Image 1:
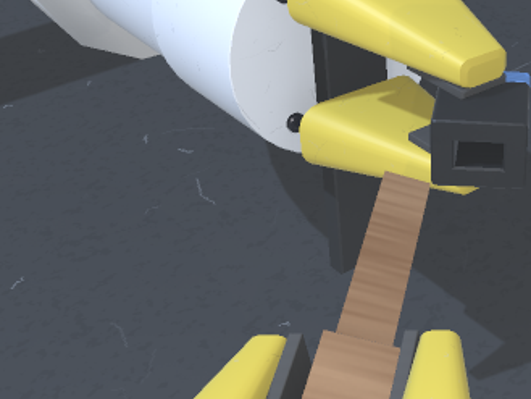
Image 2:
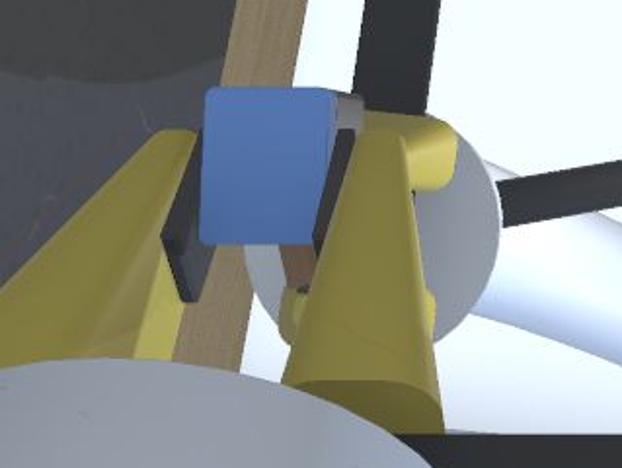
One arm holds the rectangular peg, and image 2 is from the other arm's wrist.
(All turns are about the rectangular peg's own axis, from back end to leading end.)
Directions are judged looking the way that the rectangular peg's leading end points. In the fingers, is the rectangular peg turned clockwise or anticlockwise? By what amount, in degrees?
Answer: 22° clockwise

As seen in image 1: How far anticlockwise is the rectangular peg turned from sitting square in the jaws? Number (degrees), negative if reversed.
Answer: -22

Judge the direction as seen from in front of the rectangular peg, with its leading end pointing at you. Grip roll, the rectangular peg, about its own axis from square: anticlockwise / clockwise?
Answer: Anticlockwise
